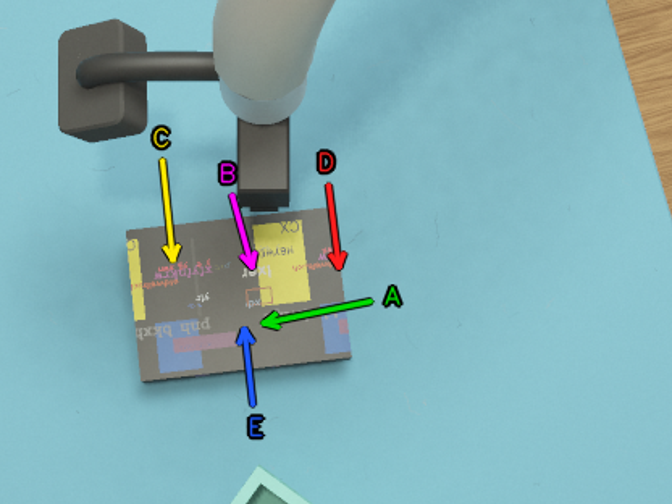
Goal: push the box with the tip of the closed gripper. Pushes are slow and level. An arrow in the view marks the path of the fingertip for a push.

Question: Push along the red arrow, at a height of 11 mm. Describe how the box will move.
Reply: It slides, and turns clockwise by about 25° (seen from above).
